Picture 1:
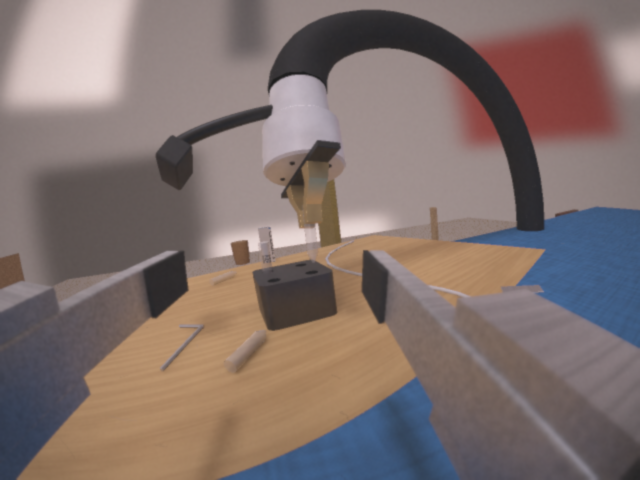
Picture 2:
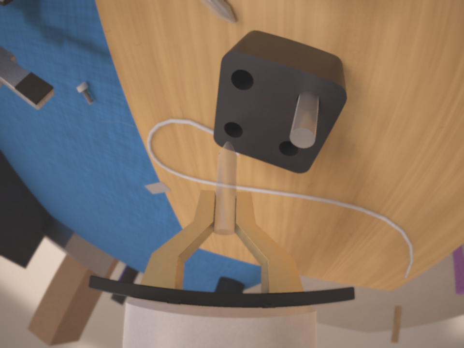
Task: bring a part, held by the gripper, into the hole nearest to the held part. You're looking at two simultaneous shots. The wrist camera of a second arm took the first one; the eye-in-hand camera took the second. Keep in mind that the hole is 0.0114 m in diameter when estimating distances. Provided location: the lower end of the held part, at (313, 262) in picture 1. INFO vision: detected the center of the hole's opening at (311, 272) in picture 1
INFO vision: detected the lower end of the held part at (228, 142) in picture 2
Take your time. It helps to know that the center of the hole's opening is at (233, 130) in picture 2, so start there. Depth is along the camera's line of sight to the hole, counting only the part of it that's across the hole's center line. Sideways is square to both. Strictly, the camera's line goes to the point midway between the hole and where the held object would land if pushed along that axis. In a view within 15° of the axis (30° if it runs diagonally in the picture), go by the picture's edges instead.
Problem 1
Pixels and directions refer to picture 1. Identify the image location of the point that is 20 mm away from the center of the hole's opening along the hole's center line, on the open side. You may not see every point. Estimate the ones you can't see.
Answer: (308, 249)
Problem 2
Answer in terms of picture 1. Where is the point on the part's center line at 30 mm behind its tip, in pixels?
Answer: (310, 229)
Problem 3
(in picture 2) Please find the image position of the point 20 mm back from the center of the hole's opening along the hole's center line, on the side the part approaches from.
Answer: (221, 153)
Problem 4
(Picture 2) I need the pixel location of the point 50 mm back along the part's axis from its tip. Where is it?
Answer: (224, 229)
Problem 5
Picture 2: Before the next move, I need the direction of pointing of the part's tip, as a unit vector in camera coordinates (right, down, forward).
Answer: [0.03, -0.86, 0.51]
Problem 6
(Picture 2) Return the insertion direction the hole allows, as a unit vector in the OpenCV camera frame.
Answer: [0.32, -0.73, 0.61]
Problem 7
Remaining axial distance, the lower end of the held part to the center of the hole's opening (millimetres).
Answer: 8.0 mm
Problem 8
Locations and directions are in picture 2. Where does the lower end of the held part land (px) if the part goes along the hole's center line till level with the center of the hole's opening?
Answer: (232, 133)
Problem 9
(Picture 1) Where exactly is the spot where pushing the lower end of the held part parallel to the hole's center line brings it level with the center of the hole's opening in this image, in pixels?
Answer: (314, 271)
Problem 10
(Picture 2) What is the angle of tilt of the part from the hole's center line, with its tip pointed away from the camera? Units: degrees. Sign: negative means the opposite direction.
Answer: -2.9
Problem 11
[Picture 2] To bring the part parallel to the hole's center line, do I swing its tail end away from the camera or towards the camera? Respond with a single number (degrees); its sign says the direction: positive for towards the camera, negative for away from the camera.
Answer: 2.9
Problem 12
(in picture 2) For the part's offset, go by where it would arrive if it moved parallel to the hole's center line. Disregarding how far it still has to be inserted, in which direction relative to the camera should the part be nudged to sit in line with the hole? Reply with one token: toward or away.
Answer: toward
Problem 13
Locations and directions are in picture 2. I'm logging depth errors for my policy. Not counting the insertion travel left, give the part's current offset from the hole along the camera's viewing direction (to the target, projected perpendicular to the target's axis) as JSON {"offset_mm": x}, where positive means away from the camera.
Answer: {"offset_mm": 2.9}
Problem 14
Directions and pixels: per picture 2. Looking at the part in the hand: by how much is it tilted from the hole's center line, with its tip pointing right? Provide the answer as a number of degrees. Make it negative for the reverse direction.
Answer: -19.1
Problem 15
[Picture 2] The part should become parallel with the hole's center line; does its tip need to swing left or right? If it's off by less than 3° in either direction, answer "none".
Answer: right
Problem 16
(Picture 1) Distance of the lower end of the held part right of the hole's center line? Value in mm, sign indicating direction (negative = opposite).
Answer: 2.9
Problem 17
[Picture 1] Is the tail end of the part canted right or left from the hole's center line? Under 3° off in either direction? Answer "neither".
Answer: neither
